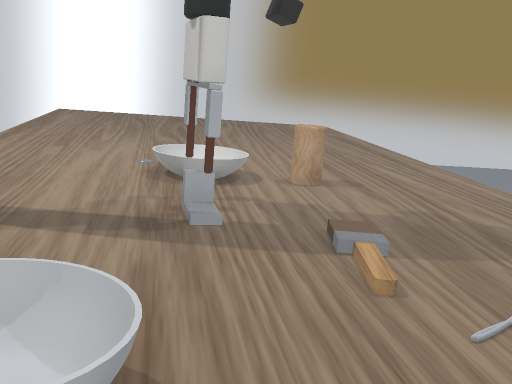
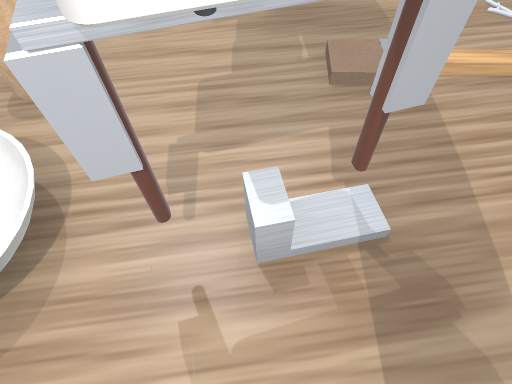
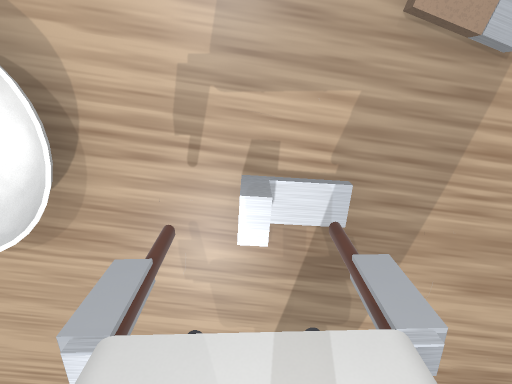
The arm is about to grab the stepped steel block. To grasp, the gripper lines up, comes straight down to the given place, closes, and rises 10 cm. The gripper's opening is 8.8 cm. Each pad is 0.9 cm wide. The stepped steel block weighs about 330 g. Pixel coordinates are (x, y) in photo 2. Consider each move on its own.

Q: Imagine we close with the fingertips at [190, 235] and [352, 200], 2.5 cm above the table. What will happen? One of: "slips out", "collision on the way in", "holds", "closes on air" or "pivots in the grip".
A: holds

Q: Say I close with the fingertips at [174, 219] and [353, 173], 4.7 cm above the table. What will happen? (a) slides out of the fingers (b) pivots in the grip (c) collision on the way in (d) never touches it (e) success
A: d

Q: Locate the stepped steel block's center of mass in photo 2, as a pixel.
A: [293, 217]
